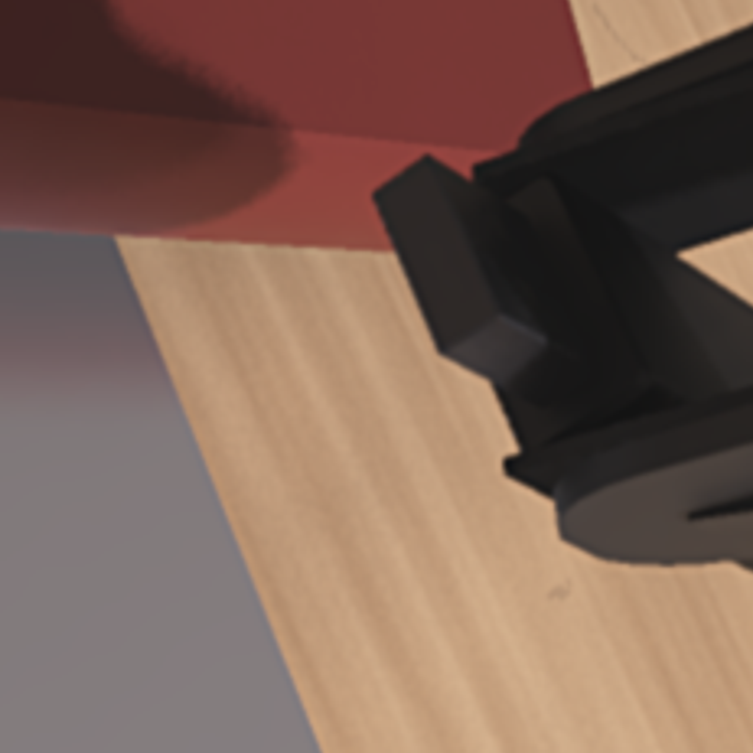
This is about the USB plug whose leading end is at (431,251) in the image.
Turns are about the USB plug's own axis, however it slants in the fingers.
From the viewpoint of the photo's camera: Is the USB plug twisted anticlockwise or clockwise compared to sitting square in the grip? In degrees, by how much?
Anticlockwise, 17 deg
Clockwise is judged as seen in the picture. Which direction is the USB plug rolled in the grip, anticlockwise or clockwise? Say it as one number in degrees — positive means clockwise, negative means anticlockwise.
-17
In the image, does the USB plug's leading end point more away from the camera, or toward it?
Toward
